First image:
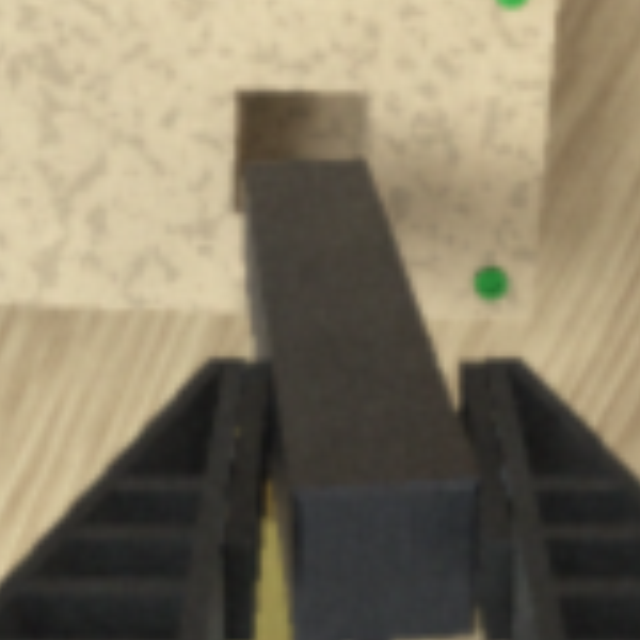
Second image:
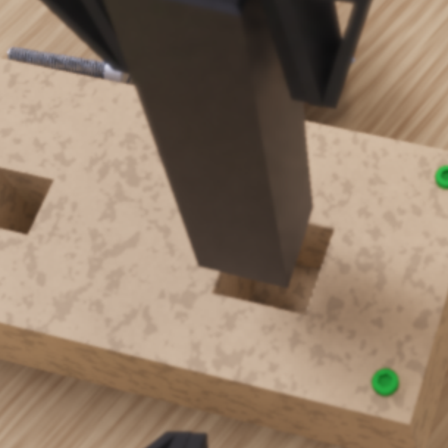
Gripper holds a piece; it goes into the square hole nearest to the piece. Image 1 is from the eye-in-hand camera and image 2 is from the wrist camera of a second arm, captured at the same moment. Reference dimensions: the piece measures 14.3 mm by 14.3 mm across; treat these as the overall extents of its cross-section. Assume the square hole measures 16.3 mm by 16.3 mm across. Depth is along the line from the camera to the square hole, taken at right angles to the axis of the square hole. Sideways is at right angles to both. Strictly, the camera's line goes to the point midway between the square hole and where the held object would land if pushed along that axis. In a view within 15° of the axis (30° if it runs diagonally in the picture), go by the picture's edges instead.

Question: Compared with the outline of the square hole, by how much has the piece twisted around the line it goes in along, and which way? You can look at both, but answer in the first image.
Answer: Anticlockwise, 2°.
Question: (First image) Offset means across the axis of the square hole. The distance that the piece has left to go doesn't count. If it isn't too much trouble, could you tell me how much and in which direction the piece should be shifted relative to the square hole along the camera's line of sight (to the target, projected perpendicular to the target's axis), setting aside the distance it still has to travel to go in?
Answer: 2.5 mm toward the camera
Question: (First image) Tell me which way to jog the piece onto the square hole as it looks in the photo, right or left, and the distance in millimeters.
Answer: Left, 0.8 millimeters
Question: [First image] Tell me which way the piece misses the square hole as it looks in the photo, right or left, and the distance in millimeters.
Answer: Right, 0.8 millimeters
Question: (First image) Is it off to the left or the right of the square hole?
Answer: right
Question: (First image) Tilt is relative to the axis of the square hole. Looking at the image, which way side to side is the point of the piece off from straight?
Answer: Left
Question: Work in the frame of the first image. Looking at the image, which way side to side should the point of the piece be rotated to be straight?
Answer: Right
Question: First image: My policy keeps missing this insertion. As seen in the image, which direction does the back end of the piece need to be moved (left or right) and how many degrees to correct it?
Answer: Left, 7 degrees
